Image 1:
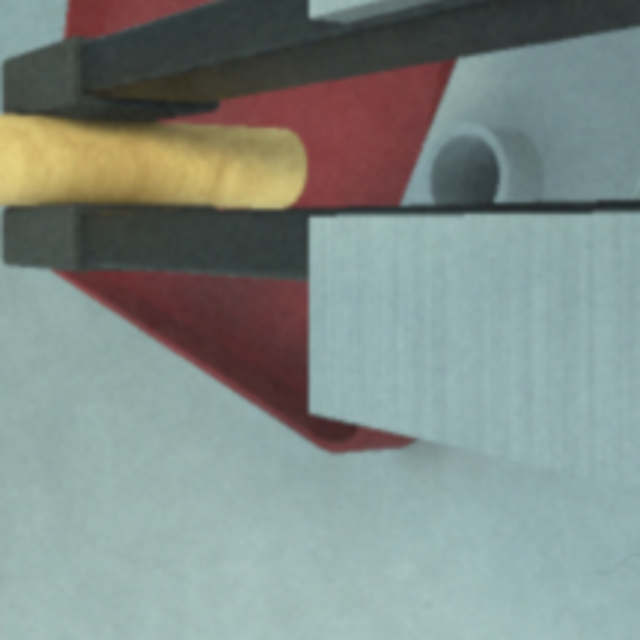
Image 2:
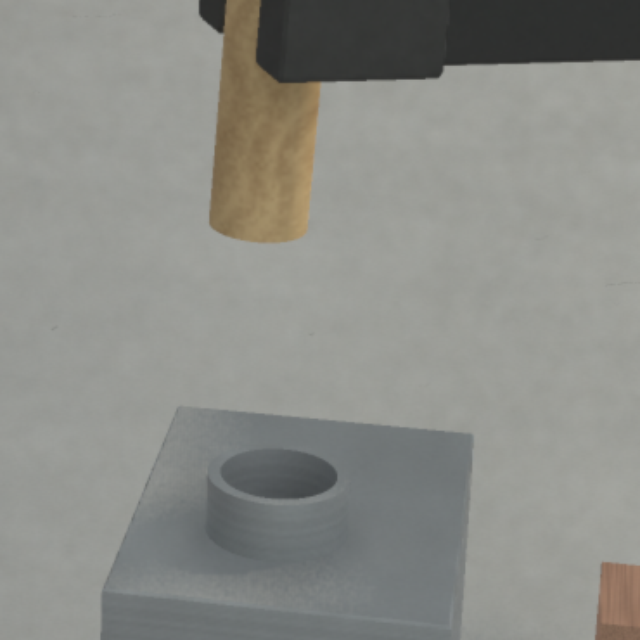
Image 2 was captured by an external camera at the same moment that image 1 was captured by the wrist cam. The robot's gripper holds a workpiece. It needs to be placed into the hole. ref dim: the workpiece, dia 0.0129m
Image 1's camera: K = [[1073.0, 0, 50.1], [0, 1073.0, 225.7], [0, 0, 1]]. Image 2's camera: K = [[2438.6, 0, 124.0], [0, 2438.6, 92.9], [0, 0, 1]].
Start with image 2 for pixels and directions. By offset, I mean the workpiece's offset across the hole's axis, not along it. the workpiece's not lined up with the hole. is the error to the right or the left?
to the left

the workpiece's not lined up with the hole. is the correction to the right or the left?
to the right

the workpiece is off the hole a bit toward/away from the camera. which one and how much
toward, 1 mm

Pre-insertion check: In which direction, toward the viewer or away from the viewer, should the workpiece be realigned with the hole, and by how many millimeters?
Away from the viewer, 1 mm

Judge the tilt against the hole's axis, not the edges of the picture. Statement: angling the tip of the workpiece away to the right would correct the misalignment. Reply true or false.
true

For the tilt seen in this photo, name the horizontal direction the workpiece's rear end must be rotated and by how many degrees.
Left, 2.5°
